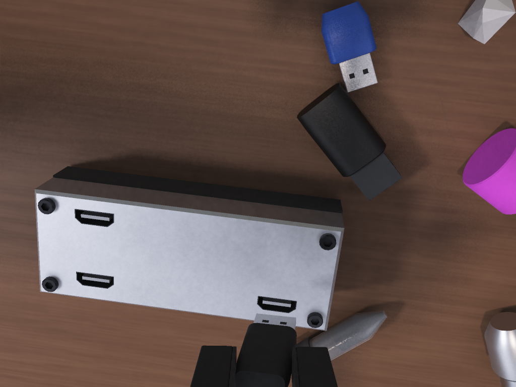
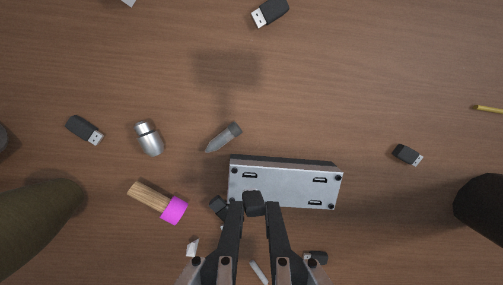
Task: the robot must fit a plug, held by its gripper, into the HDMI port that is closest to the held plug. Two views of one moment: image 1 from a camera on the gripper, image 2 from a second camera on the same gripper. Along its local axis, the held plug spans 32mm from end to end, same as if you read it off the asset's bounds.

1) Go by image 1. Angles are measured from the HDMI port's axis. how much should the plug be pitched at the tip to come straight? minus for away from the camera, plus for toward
-2.3°

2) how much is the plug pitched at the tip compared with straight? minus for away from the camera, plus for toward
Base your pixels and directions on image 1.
+2.3°

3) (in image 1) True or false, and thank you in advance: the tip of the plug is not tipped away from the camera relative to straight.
True

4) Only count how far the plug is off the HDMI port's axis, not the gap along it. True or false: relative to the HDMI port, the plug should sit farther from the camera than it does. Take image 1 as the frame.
True

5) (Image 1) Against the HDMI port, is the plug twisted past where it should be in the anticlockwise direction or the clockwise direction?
anticlockwise

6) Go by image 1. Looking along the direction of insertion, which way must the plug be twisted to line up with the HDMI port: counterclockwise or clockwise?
clockwise

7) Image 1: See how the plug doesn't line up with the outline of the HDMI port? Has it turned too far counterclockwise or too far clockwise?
counterclockwise

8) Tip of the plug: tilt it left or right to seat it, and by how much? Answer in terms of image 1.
Left by 5.4°
